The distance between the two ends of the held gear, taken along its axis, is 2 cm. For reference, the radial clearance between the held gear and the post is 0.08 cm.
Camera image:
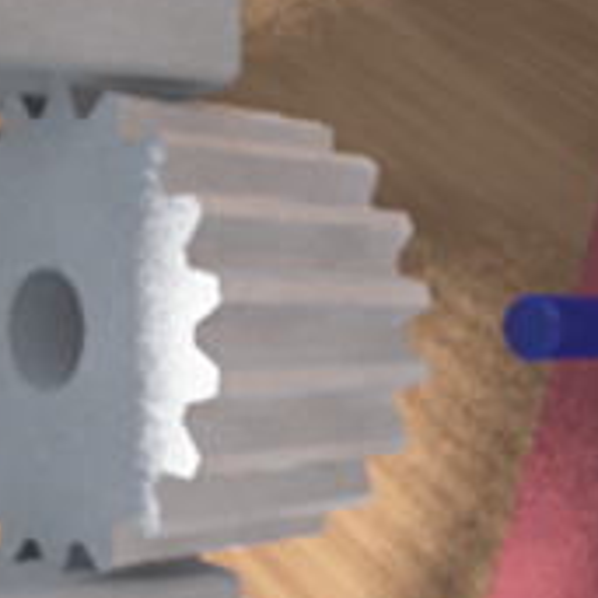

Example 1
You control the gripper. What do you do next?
It's lined up and straight, so push it straight on.
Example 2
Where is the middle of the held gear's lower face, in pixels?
[258, 328]
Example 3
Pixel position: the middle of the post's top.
[526, 327]
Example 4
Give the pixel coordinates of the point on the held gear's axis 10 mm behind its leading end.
[158, 328]
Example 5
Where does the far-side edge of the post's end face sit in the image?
[504, 327]
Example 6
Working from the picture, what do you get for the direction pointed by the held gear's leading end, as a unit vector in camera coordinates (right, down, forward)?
[0.70, 0.00, 0.71]
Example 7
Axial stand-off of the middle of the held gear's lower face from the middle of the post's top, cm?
3.6 cm
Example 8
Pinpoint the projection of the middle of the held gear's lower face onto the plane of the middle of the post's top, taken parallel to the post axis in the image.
[528, 326]
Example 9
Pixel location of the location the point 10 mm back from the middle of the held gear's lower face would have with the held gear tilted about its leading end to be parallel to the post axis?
[158, 328]
